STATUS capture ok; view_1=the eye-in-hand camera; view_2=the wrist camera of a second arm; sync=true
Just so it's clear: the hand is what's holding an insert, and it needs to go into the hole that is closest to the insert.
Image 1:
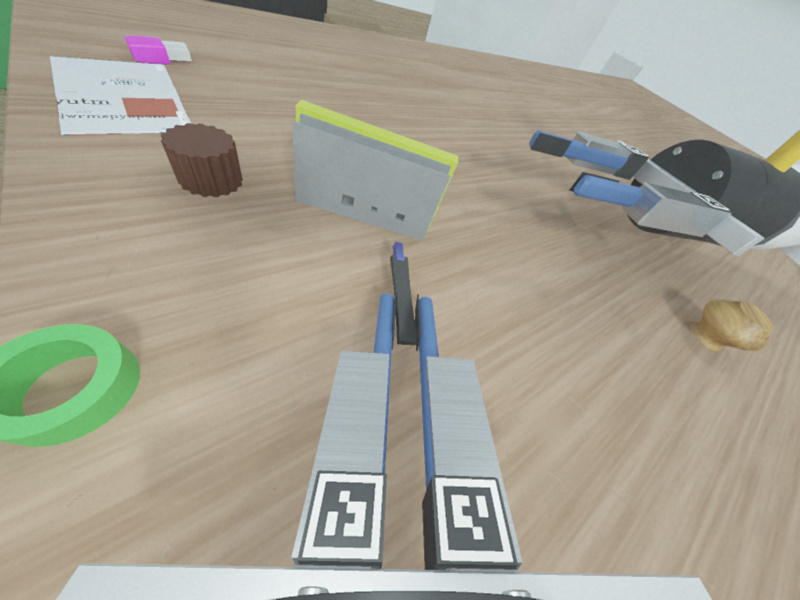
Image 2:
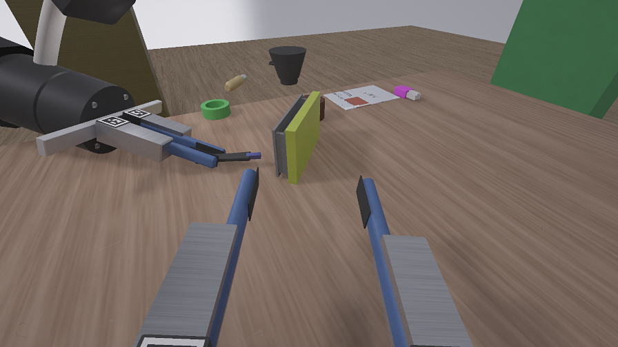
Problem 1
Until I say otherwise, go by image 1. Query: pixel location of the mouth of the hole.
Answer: [399, 217]
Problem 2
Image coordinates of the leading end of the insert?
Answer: [397, 244]
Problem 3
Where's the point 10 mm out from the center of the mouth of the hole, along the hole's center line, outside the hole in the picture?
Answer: [397, 228]
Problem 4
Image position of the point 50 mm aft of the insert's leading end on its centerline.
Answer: [406, 326]
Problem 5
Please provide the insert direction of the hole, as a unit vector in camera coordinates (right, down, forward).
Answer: [0.14, -0.78, 0.61]
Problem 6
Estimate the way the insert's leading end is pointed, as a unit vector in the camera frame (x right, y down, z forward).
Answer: [-0.10, -0.85, 0.51]
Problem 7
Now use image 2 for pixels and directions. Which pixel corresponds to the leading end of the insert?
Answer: [260, 155]
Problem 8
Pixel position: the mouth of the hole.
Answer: [282, 154]
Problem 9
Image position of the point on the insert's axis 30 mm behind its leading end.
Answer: [227, 157]
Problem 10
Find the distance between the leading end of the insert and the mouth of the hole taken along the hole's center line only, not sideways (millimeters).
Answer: 20 mm
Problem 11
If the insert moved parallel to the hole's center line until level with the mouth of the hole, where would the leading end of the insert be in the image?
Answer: [281, 158]
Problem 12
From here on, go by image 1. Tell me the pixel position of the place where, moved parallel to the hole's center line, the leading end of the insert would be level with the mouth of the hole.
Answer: [402, 222]
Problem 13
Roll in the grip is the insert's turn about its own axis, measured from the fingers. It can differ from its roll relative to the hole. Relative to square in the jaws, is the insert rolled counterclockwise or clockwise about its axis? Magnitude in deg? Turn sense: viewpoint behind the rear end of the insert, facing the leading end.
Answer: Unclear from this view: probably between 36.0° clockwise and 3.0° counterclockwise. I'd look again from closer, or from another side.
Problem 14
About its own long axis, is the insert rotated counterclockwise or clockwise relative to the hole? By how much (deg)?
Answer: Unclear from this view: somewhere between 13.0° clockwise and 26.0° counterclockwise. A closer look or another angle would help.
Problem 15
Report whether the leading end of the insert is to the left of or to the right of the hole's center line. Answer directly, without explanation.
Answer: right
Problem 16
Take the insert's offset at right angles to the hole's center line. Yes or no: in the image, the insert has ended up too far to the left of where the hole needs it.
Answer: No
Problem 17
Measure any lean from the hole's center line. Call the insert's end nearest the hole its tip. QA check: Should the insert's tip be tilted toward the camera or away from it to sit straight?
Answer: The tip should be tilted 4.4° away from the camera.
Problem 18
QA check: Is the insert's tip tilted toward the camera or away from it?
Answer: The tip is tilted 4.4° toward the camera.
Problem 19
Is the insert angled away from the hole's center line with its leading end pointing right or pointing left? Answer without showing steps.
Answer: left
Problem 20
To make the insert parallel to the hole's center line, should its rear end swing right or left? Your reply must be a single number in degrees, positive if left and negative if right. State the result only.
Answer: 14.6
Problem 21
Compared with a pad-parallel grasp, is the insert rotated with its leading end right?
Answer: no
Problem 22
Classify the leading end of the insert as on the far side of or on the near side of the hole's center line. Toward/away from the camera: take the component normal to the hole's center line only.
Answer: far side
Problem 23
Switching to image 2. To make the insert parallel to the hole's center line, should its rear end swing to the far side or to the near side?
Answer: far side
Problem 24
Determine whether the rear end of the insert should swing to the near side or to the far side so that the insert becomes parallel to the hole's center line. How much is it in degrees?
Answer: far side, 10.4°
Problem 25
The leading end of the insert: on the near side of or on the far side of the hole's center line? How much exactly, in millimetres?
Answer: 0 mm
